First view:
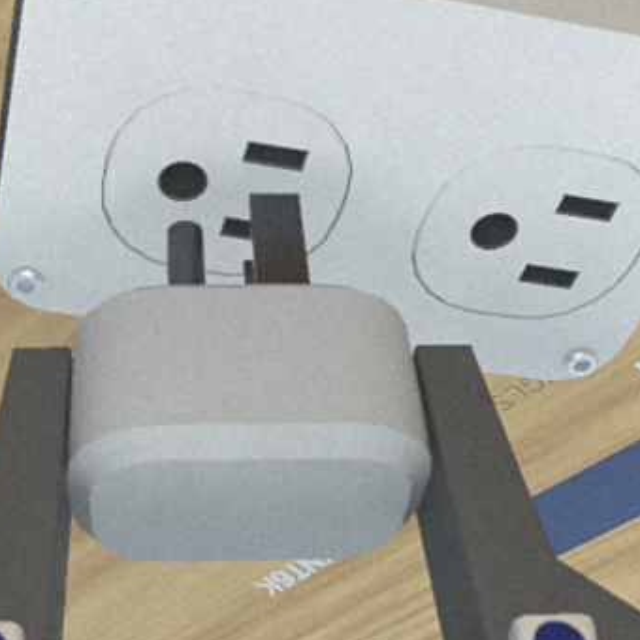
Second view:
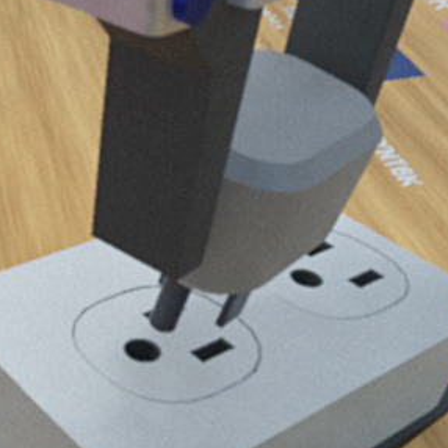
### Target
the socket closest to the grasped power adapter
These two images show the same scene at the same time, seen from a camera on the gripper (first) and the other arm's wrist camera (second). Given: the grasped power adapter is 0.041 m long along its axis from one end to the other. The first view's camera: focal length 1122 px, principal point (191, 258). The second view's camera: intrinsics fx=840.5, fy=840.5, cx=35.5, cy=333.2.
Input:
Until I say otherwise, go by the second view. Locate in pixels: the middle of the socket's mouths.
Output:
(166, 339)

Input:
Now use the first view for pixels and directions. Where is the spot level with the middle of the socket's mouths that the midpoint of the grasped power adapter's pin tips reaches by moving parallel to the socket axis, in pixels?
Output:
(227, 196)

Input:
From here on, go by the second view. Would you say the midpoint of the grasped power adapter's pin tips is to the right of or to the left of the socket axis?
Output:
right

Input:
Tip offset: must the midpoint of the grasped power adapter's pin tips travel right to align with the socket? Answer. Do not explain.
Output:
no

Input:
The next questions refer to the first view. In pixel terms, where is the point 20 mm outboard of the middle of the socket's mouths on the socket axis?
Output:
(233, 289)

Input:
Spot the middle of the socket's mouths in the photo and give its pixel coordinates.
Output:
(225, 188)

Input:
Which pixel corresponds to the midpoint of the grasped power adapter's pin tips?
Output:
(230, 229)

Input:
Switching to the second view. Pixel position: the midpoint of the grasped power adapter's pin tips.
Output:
(181, 311)

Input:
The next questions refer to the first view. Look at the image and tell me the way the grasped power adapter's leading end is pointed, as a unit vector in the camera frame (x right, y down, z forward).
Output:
[-0.03, -0.76, 0.65]

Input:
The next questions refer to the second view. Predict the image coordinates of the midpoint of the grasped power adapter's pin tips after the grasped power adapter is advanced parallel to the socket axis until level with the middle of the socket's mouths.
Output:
(174, 342)

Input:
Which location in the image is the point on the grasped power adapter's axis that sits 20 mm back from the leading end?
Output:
(220, 218)

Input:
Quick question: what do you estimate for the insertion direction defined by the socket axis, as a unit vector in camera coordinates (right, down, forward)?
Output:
[-0.08, 0.78, 0.62]

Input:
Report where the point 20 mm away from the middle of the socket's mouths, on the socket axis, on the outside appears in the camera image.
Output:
(188, 244)

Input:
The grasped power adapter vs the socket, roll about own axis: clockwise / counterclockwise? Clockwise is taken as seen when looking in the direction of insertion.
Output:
counterclockwise

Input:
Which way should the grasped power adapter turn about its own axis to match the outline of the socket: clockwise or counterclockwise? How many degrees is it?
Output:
11° clockwise

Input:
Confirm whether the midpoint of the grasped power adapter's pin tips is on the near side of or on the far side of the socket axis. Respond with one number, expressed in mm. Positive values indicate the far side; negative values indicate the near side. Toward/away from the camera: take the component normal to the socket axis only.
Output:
0

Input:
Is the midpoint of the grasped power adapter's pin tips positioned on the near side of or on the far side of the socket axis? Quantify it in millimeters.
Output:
0 mm

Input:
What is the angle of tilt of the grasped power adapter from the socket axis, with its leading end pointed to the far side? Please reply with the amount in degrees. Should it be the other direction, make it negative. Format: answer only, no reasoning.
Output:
4

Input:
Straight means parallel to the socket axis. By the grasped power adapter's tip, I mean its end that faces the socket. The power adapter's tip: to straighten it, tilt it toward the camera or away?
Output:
Toward, by 4°.

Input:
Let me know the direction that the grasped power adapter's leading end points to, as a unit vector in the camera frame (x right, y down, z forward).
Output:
[-0.19, 0.70, 0.69]

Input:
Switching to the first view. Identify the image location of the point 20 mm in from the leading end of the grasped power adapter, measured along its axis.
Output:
(238, 355)

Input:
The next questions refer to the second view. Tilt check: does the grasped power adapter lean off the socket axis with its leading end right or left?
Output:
left
